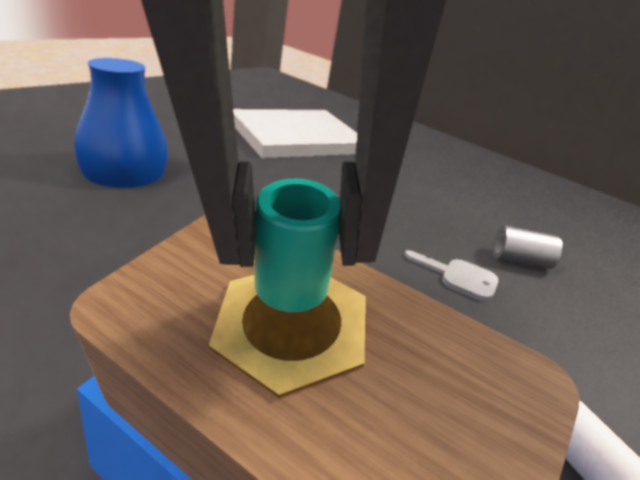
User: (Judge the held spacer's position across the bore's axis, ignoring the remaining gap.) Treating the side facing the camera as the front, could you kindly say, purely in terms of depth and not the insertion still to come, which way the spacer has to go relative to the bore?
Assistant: Toward the front
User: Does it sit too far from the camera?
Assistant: Yes.
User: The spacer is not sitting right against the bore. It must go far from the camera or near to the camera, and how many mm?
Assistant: Near to the camera, by 7 mm.
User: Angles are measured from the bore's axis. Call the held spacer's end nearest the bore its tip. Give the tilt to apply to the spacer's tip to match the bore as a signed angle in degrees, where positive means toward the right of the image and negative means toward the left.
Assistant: +3°
